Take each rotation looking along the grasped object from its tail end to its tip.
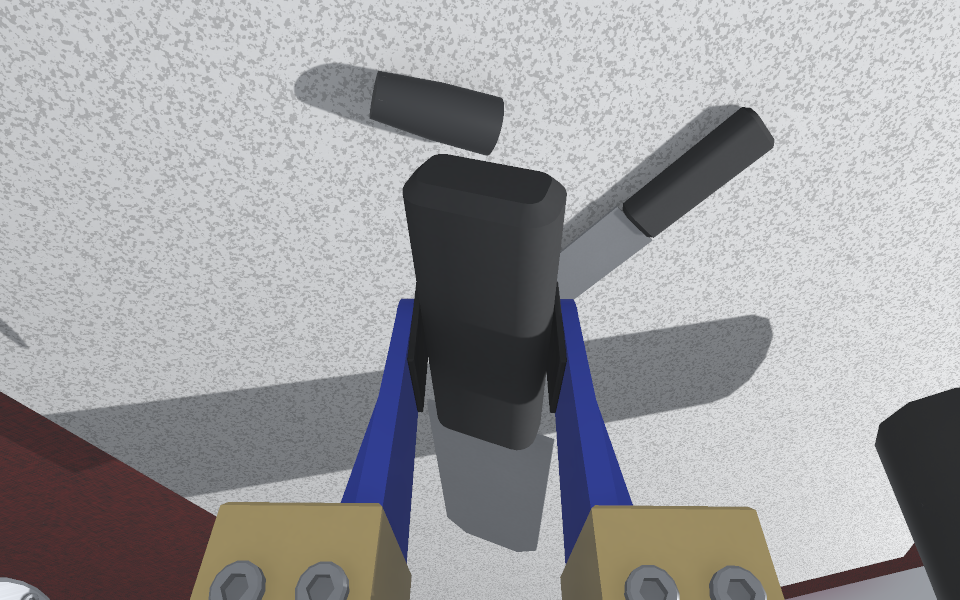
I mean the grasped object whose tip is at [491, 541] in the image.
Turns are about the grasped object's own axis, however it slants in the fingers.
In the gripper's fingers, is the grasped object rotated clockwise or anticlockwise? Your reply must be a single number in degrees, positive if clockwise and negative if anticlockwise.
20
